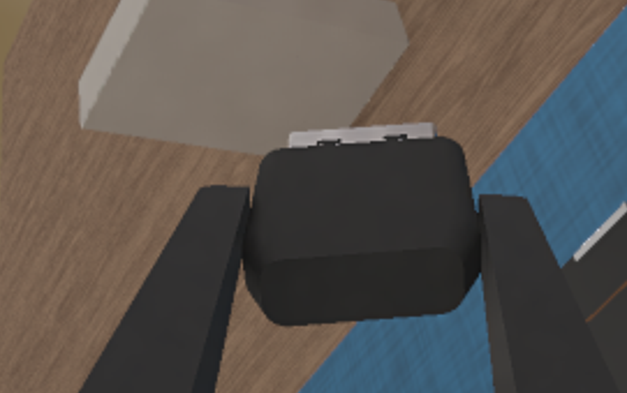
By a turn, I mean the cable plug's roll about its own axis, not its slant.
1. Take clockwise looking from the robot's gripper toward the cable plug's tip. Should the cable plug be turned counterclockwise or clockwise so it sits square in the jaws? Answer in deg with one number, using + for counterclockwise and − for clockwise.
-6.3
